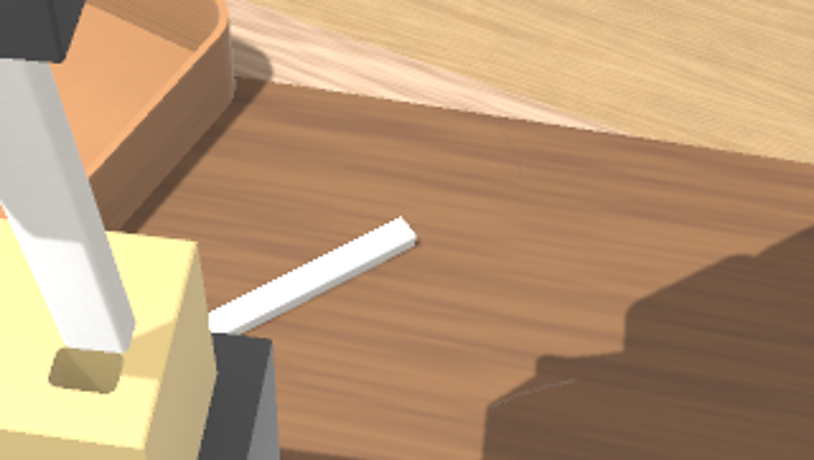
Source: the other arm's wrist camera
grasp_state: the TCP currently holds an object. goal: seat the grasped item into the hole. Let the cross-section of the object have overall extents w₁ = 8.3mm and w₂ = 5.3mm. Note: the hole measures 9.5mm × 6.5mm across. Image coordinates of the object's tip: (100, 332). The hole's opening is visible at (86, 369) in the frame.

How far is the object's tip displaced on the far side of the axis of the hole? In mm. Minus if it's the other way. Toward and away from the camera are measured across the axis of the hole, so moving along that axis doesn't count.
-2.1
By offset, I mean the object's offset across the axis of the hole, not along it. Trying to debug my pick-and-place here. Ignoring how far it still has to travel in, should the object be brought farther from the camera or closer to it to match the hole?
Farther
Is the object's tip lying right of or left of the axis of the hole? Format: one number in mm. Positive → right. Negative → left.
3.3
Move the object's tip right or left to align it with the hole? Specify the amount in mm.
Left, 3.3 mm
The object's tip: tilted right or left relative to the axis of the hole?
Right
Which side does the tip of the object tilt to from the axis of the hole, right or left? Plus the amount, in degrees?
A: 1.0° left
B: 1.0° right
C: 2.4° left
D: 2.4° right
D
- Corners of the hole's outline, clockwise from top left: (58, 344), (126, 353), (114, 395), (45, 385)
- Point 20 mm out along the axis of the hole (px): (53, 277)
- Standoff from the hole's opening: 10.0 mm
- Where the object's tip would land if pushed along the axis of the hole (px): (113, 374)
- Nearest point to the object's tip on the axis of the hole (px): (70, 327)
